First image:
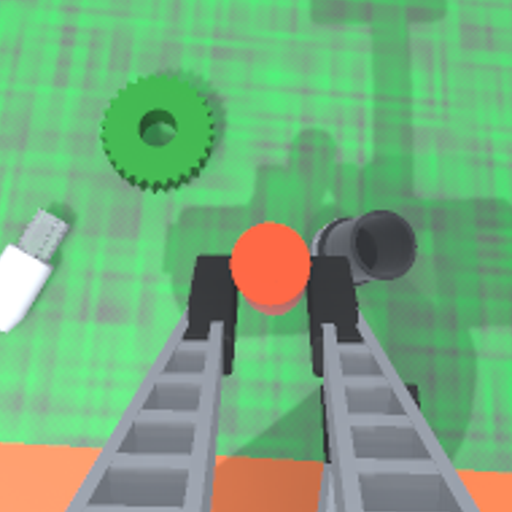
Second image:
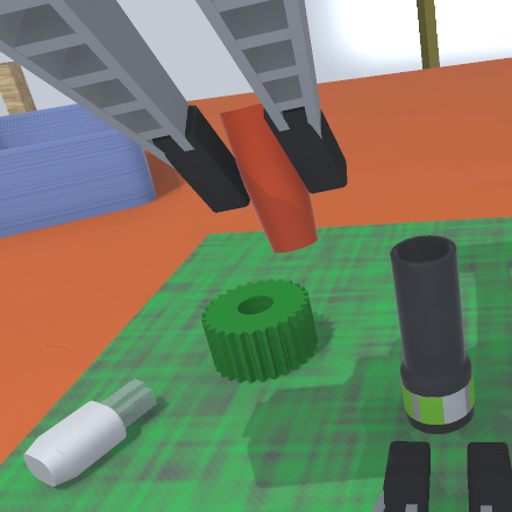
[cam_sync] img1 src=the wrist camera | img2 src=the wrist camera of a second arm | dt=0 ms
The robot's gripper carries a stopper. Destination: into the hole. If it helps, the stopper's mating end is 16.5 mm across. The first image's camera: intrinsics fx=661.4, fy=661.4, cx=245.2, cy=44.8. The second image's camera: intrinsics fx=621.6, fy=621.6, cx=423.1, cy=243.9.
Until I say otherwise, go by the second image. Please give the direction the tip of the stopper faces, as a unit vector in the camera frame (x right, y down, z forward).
[0.23, 0.93, 0.27]
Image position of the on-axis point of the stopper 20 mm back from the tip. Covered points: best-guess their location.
(274, 174)
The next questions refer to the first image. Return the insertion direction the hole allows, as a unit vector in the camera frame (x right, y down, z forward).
[-0.08, 0.34, 0.94]
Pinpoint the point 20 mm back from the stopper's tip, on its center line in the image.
(272, 277)
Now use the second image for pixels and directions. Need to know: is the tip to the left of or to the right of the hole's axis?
left
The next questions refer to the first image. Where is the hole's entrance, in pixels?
(384, 244)
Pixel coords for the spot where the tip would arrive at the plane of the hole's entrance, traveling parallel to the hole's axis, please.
(269, 290)
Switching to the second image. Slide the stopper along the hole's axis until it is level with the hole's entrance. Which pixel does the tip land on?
(302, 279)
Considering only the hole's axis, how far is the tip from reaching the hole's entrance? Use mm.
10.9 mm
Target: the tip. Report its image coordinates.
(295, 244)
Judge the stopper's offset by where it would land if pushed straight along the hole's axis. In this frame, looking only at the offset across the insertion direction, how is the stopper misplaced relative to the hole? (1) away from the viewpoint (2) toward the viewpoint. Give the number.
2
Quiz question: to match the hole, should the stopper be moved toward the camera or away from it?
Away from it
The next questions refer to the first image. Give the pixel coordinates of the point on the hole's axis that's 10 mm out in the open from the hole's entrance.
(393, 242)
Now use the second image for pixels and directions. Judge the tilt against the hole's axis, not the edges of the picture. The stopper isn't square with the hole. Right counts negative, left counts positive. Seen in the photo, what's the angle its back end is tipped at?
6°
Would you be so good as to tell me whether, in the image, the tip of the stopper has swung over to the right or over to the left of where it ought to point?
It has swung 6° over to the right.
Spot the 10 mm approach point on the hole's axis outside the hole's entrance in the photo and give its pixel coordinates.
(419, 218)
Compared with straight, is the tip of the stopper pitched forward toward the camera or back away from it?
The tip is pitched forward toward the camera.
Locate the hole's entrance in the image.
(423, 249)
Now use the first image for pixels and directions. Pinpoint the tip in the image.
(274, 290)
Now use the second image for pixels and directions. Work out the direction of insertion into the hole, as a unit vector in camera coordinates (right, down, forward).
[0.09, 0.90, 0.43]
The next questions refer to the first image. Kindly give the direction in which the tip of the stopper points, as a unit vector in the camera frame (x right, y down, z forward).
[0.06, 0.48, 0.87]
